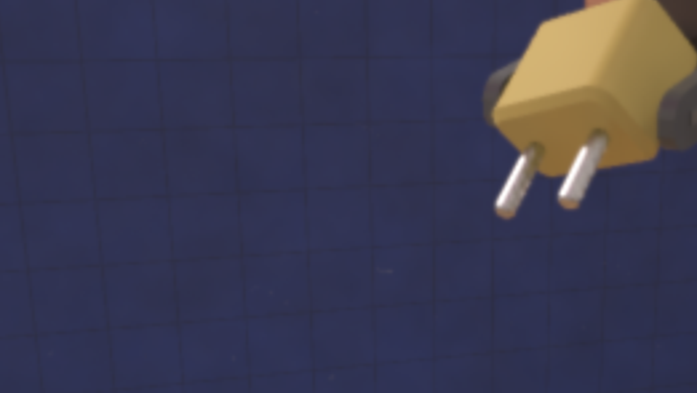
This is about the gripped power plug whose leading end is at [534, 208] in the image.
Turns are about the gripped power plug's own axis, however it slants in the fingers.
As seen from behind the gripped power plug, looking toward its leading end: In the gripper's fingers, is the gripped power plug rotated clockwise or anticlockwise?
Clockwise
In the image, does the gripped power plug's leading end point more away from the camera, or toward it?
Toward
